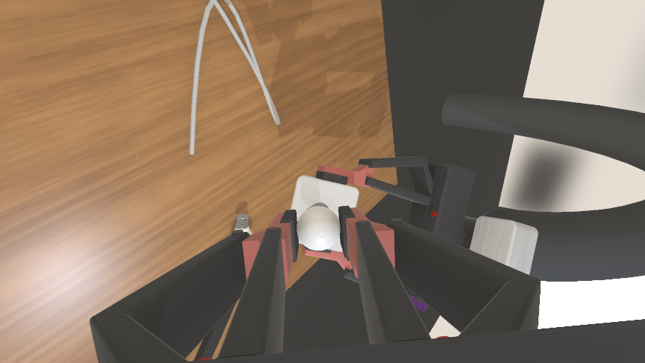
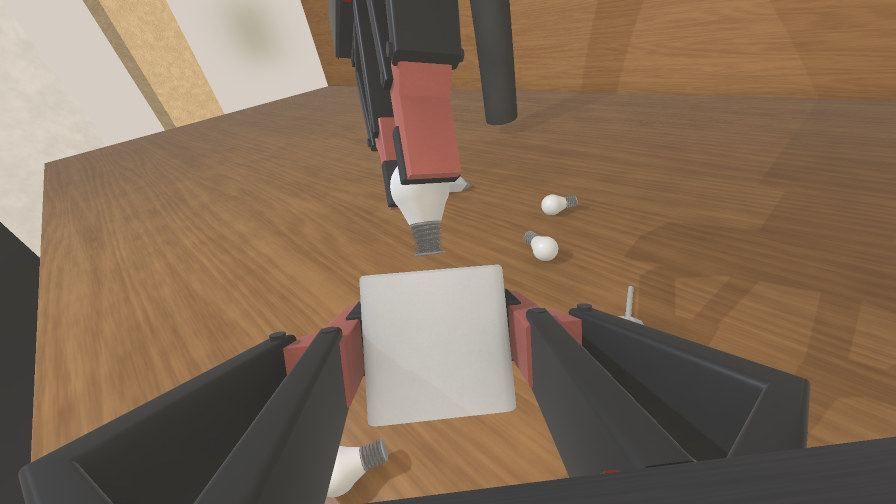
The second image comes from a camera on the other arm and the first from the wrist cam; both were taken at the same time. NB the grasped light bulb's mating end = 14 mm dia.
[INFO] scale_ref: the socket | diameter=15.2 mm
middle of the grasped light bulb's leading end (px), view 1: [313, 214]
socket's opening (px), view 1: [319, 212]
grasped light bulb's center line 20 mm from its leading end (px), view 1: [316, 223]
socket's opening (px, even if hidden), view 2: [434, 273]
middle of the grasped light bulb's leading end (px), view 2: [429, 254]
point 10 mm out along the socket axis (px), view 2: [432, 249]
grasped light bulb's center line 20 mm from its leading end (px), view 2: [423, 209]
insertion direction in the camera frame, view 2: [0.09, 0.99, -0.10]
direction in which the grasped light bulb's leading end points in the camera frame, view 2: [0.14, 0.99, 0.01]
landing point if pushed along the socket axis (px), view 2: [431, 273]
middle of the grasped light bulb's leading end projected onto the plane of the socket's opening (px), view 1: [313, 212]

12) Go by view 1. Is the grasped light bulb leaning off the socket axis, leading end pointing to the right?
no

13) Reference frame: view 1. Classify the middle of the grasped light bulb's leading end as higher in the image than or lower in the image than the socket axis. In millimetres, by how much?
0 mm

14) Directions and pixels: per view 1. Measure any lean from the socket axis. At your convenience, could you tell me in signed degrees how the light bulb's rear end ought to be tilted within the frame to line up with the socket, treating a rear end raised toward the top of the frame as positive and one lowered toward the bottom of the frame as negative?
+5°

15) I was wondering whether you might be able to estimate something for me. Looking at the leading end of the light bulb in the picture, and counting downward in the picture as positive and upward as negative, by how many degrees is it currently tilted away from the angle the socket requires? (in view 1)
-5°

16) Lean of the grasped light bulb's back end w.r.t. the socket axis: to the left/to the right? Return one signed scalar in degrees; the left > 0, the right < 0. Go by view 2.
+3

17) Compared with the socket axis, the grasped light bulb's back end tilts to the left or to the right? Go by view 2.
left
